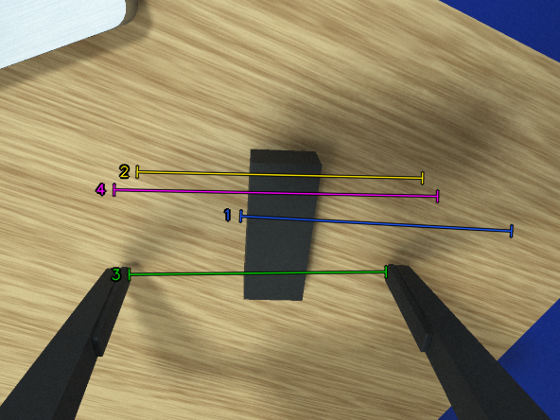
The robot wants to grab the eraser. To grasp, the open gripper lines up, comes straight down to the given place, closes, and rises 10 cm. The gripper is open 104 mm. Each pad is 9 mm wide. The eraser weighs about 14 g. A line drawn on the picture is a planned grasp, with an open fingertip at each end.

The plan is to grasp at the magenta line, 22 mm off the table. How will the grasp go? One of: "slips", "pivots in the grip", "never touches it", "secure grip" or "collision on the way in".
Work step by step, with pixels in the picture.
Open fingertips: (114, 189) and (437, 196)
Way in: clear.
Between the pads: nothing. They close 9 mm short of it.
Answer: never touches it
